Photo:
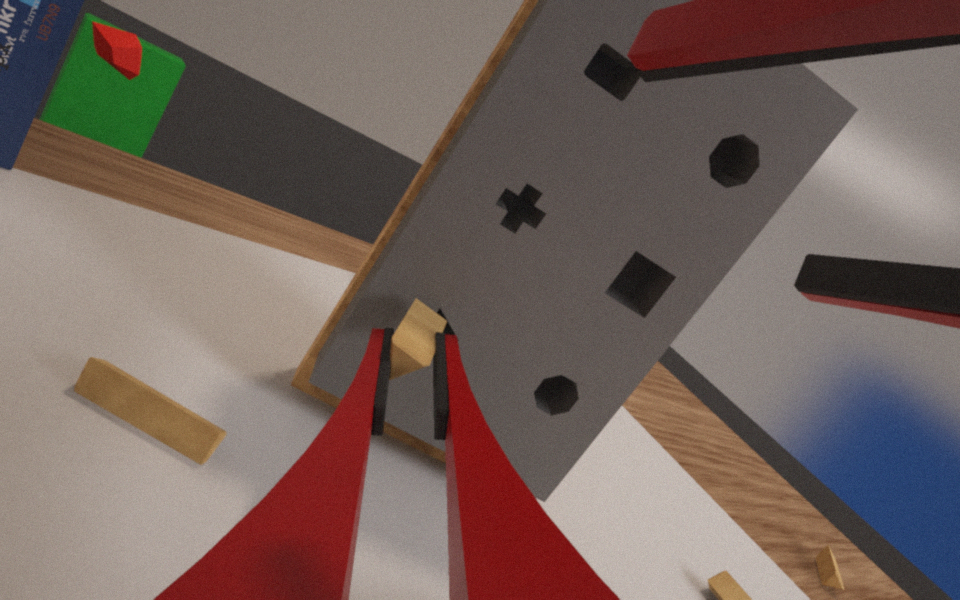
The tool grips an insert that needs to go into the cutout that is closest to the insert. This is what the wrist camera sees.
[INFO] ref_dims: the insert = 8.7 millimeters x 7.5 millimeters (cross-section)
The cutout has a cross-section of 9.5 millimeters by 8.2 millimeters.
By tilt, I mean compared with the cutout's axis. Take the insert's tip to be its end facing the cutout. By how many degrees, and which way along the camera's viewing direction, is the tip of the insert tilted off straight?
6° away from the camera
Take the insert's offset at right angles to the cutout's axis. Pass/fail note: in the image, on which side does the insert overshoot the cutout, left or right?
Left
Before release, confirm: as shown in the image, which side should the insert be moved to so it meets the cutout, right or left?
Right
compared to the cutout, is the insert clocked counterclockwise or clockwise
counterclockwise
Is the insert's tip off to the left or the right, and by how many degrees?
The right, 8°
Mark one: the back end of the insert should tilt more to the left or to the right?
right
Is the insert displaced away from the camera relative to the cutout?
No
